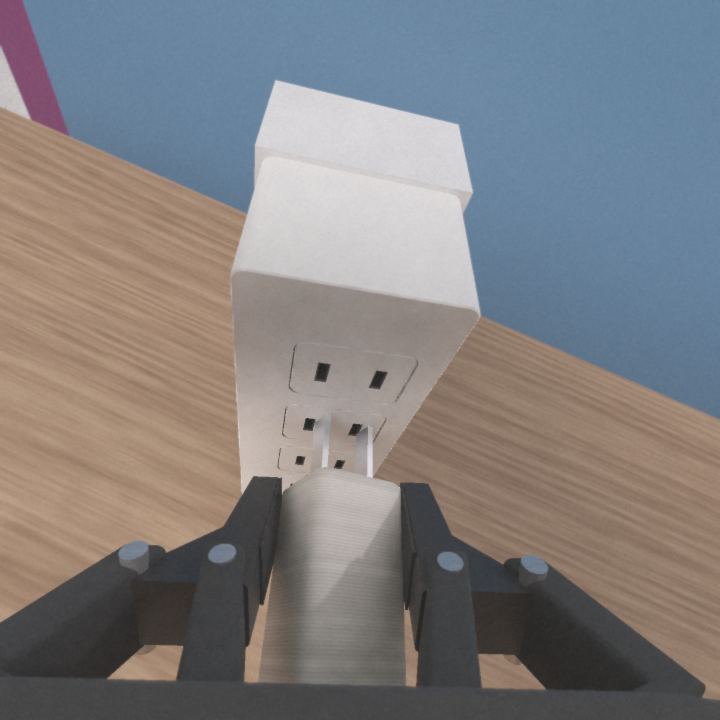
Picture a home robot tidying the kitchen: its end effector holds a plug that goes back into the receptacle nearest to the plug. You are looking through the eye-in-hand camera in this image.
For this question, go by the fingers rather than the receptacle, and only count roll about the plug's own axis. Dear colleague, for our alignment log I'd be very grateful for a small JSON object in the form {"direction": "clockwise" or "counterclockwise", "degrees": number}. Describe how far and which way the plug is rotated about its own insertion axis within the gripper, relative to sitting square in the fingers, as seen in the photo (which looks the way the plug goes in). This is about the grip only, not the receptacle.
{"direction": "clockwise", "degrees": 28}
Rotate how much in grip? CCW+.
+28°
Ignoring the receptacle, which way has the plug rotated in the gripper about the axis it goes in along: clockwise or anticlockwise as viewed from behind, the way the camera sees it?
clockwise
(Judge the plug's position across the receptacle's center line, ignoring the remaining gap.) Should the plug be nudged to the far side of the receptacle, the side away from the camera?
Yes
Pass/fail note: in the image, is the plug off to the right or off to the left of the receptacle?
Off to the right
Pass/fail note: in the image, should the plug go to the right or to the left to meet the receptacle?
To the left
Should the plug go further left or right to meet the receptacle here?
left
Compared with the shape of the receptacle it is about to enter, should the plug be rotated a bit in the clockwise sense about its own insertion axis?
No
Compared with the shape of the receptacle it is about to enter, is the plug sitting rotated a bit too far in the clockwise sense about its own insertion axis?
Yes
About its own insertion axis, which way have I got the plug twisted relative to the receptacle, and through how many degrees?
Clockwise, through 20 degrees.
